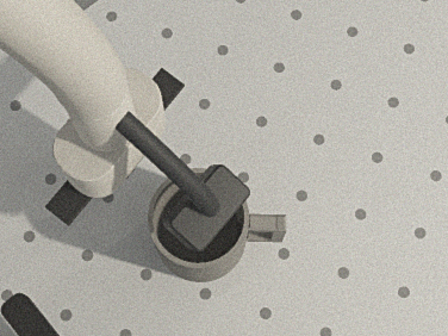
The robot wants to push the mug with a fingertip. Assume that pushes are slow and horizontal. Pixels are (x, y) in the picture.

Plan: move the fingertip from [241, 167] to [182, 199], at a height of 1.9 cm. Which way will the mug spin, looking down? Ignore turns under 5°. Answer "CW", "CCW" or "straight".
CCW
